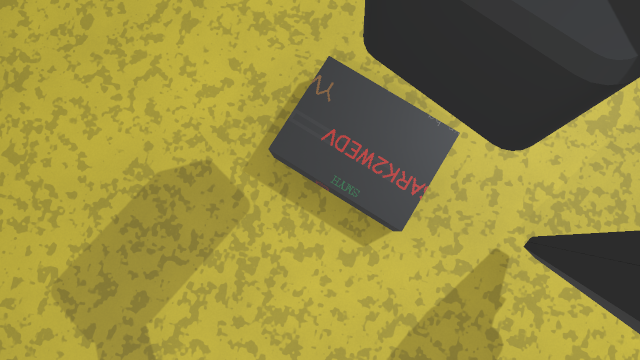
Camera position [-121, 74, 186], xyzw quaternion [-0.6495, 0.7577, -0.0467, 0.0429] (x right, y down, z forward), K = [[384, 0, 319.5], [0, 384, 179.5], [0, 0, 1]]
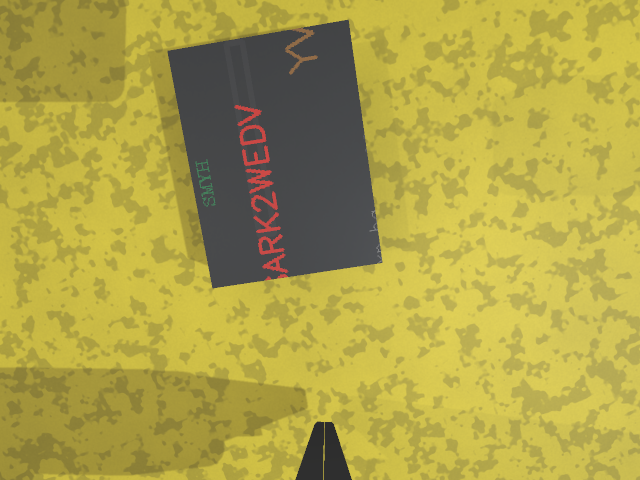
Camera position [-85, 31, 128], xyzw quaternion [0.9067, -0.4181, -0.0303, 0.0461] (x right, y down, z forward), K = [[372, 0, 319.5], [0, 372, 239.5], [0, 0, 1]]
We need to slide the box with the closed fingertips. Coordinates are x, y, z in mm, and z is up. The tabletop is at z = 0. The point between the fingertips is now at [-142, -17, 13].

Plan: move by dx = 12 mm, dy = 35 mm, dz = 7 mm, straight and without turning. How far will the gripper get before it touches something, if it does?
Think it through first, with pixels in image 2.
Path of the gripper's tip: [324, 428] to [260, 342]
Height above the table: 13 mm to 20 mm
Nothing is in the way.
Answer: All the way
